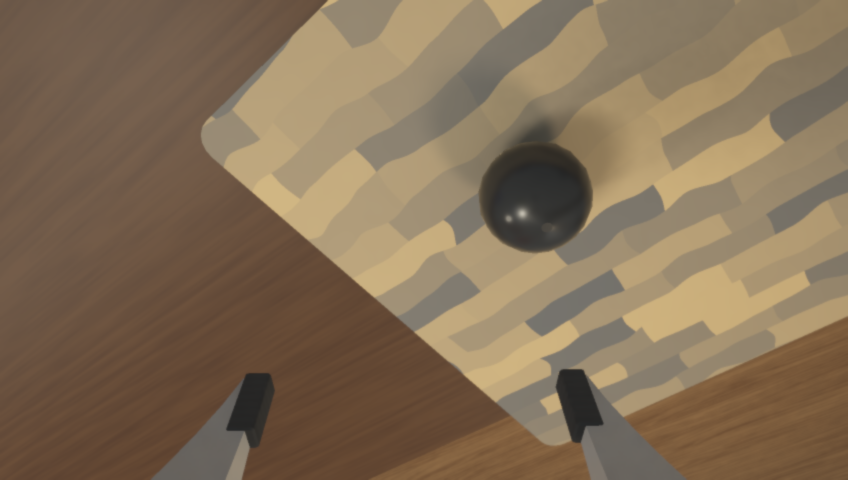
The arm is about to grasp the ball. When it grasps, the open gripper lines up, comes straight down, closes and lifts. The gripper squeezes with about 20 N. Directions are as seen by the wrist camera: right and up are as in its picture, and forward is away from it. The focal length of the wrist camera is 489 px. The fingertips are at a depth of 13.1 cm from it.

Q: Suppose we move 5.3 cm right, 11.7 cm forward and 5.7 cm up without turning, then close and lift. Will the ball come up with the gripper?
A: Yes.

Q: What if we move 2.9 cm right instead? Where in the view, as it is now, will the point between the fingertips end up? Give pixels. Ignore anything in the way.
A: (522, 379)

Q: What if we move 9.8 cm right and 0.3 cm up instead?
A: (780, 369)

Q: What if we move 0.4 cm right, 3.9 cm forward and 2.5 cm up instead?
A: (428, 276)

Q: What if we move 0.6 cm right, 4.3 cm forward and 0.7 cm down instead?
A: (434, 363)
